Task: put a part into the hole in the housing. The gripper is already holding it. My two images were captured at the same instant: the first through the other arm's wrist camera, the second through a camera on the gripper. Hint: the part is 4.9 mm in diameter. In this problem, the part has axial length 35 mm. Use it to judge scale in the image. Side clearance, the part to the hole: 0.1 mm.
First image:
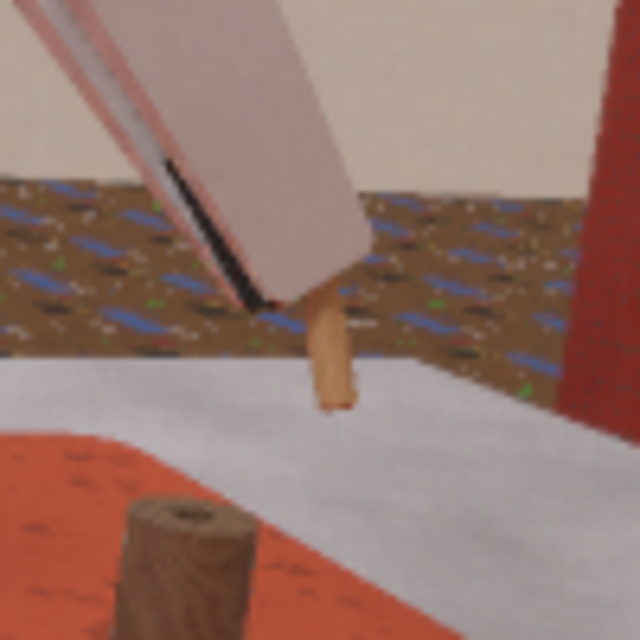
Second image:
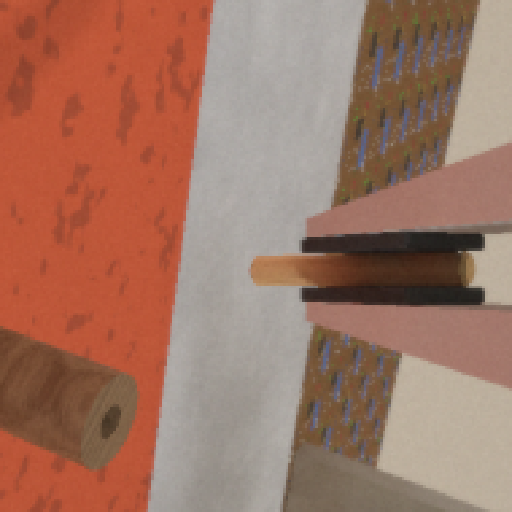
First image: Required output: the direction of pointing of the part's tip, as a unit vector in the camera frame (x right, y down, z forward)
[0.16, 0.98, -0.08]

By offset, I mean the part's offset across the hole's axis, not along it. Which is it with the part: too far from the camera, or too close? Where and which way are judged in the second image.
Too far from the camera, 17.8 mm.

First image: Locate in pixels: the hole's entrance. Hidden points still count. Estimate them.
(193, 514)

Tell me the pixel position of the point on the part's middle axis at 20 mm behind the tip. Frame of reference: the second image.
(370, 269)

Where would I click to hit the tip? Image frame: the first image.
(339, 409)

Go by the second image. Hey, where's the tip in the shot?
(256, 270)

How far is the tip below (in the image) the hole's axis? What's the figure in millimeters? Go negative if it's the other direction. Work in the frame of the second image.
-28.7

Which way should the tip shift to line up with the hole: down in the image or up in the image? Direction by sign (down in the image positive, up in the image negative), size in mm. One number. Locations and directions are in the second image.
28.7

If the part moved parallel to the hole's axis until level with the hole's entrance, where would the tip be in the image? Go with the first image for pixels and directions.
(330, 467)

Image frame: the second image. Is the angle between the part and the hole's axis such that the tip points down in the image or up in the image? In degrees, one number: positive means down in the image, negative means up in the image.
12

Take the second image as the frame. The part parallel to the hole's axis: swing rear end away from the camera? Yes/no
Yes

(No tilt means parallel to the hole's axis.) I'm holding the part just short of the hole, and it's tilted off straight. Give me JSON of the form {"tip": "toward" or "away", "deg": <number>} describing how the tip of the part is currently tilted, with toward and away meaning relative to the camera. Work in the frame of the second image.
{"tip": "away", "deg": 17}

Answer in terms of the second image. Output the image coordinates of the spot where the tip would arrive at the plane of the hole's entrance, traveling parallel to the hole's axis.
(217, 259)

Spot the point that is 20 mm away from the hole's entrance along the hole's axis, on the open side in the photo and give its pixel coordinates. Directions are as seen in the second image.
(236, 473)

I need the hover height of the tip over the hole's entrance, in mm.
7.0

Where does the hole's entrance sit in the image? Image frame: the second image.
(110, 421)

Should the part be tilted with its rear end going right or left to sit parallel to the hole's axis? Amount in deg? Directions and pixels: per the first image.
17° right

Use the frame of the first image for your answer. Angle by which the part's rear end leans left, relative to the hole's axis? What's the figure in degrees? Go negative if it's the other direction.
17
